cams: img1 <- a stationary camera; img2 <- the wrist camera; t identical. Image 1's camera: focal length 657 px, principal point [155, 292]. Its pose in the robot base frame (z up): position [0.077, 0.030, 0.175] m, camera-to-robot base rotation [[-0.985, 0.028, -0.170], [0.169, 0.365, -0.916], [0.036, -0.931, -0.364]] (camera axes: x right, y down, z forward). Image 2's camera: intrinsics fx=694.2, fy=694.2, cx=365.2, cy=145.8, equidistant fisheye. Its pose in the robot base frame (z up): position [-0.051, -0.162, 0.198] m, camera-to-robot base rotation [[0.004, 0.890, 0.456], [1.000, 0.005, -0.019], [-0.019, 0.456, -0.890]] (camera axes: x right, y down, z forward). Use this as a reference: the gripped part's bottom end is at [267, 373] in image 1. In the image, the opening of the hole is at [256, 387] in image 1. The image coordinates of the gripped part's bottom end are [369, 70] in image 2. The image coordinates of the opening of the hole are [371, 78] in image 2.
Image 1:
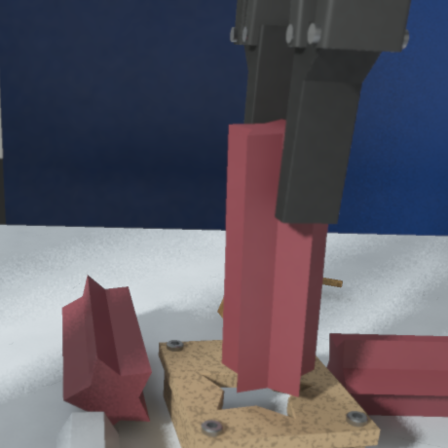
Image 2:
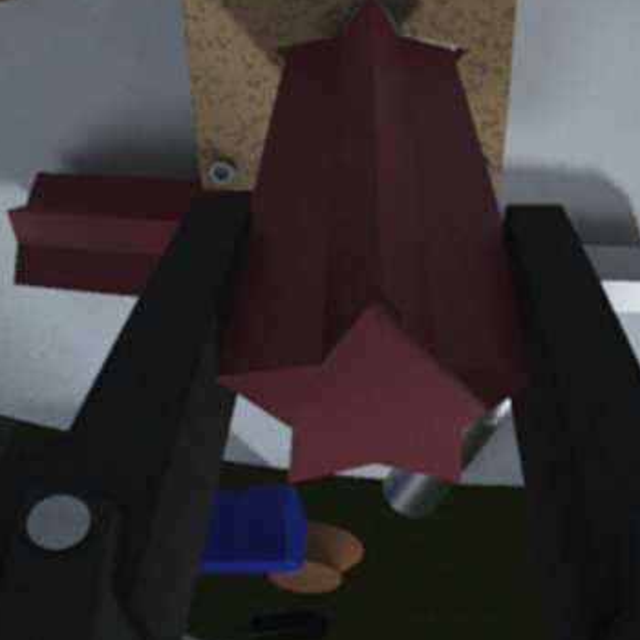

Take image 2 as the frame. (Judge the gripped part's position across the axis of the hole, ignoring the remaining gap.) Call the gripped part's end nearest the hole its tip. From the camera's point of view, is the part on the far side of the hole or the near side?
The near side

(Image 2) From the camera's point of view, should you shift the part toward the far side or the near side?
The far side

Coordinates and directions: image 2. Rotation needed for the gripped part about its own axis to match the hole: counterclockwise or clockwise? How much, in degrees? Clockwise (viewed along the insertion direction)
counterclockwise, 1°

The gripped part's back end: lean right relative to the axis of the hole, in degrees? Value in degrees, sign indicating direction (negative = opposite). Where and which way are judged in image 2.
1

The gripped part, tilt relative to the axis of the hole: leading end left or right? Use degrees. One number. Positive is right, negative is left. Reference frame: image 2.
-1

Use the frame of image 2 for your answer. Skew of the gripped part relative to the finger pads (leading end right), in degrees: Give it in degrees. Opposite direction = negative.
-2

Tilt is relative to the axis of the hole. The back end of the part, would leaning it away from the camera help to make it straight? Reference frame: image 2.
No

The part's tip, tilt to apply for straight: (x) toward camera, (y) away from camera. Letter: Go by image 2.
y

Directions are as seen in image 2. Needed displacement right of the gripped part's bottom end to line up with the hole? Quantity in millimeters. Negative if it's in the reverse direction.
0

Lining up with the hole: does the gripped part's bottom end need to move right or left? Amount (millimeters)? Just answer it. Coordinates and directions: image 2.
0 mm

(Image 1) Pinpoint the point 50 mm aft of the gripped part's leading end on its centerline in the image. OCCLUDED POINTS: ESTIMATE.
[275, 238]

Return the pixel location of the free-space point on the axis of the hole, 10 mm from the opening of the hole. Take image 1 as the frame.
[258, 362]

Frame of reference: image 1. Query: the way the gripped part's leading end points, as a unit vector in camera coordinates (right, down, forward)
[0.01, 0.92, 0.39]

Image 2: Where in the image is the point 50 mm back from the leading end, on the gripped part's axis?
[373, 215]

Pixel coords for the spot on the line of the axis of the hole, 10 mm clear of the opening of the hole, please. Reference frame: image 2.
[370, 96]

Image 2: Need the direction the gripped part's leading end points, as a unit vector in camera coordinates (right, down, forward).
[0.00, -0.50, 0.86]

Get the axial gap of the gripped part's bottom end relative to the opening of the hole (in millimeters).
5 mm

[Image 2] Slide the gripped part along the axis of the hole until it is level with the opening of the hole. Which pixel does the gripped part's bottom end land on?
[370, 61]

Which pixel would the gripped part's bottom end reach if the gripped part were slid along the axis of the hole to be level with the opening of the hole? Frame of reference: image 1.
[266, 387]

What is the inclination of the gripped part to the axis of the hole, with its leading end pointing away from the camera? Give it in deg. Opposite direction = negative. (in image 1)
2

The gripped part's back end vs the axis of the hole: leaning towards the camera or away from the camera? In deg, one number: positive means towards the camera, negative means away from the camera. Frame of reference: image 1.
2
